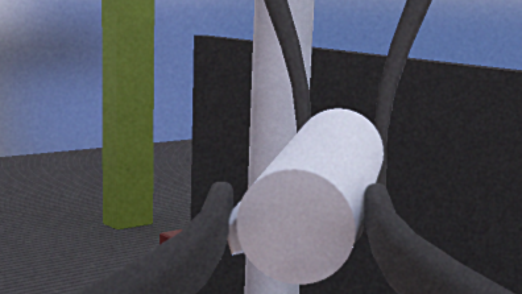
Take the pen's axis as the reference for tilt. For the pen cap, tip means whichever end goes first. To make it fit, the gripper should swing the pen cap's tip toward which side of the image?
Left

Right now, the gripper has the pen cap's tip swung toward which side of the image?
Right

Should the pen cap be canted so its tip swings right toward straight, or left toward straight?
Left

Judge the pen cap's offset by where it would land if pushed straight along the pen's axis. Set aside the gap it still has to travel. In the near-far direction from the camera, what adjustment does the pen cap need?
Move it farther from the camera.

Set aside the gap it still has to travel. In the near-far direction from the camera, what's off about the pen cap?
It's too near the camera.

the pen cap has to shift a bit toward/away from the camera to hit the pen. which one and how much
away, 20.3 mm
